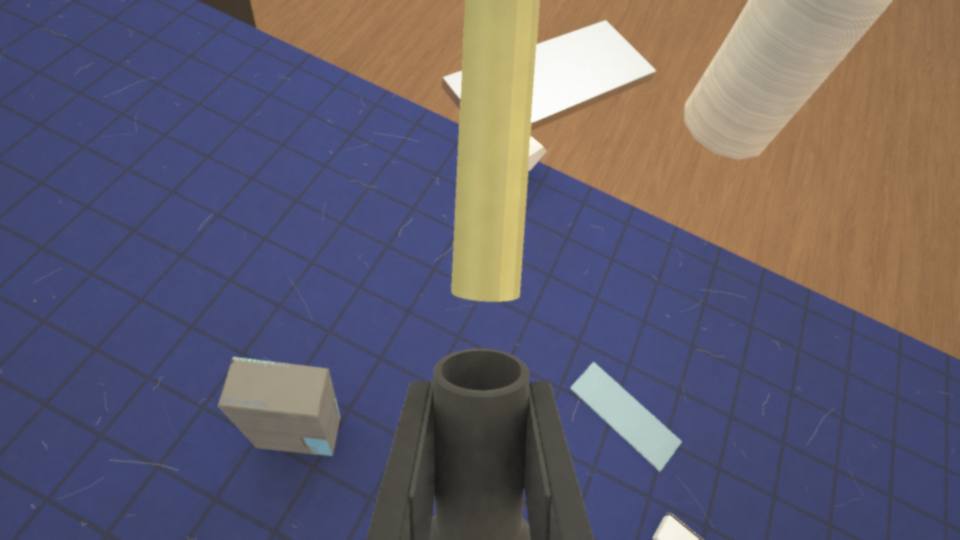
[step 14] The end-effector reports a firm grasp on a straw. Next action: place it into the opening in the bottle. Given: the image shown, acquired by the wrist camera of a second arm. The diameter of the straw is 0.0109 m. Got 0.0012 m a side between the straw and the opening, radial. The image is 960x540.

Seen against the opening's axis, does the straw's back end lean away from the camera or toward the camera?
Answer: Away
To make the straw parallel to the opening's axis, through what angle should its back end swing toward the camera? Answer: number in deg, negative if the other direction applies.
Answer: 9
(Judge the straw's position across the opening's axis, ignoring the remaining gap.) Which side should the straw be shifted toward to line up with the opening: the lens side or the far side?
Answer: the lens side
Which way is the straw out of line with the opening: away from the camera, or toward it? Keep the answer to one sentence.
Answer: It is out of line away from the camera.
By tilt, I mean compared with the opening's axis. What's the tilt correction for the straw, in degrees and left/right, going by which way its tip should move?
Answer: 2° right
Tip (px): (485,293)
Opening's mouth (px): (481,369)
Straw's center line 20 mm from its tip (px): (492,166)
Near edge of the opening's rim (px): (480,390)
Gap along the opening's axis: 12.7 mm
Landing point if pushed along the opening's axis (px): (484,364)
